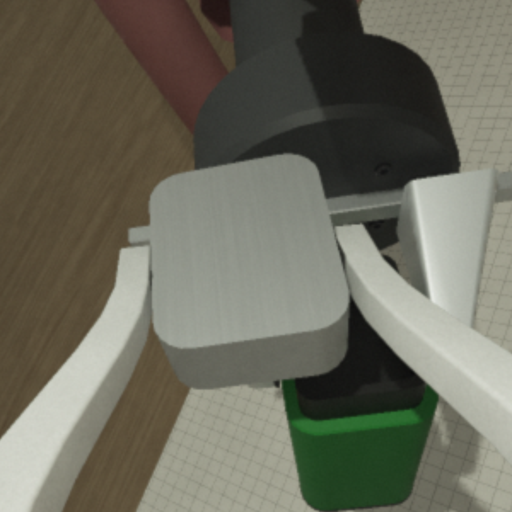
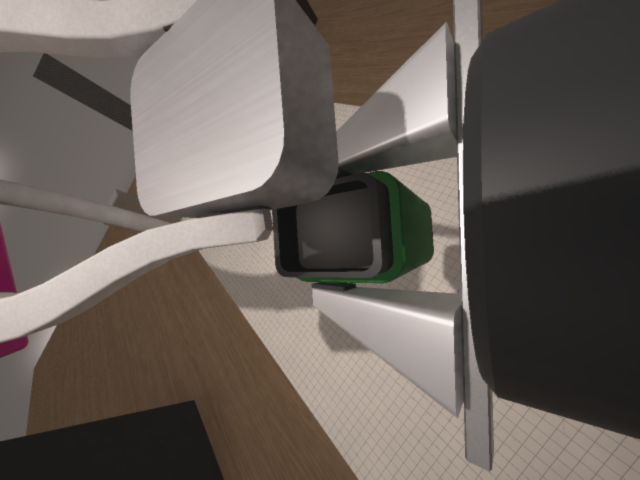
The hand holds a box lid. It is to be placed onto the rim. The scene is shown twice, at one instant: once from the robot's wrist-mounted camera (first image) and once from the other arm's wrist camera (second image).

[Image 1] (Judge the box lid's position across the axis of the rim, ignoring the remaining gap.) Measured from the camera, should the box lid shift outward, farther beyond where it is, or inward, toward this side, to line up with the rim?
Outward

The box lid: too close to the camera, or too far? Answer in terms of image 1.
Too close

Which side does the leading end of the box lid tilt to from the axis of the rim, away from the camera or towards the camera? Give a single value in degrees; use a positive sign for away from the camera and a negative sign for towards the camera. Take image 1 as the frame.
0.0

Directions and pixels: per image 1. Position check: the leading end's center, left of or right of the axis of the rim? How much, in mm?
23.5 mm left

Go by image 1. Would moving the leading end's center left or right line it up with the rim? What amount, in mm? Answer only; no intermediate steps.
23.5 mm right

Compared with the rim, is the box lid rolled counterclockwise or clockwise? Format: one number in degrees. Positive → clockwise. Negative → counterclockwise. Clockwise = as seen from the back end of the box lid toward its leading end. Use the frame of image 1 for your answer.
-0.3

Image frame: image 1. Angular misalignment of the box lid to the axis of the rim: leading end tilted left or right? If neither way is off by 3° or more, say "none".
none

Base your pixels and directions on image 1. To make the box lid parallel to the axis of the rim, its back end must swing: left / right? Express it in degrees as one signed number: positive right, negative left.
-1.0
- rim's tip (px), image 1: (348, 322)
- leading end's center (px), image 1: (249, 292)
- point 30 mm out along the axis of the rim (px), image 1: (348, 254)
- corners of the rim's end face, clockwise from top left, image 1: (276, 270), (392, 251), (434, 385), (298, 402)
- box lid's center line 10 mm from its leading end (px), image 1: (244, 267)
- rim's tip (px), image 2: (319, 230)
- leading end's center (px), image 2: (255, 140)
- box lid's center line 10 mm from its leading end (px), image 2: (224, 126)
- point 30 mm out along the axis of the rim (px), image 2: (256, 226)
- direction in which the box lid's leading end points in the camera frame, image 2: [0.53, -0.03, 0.85]
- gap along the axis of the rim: 25.7 mm
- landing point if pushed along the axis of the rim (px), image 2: (308, 164)
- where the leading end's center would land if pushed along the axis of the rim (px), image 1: (261, 345)

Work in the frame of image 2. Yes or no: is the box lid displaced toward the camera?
No
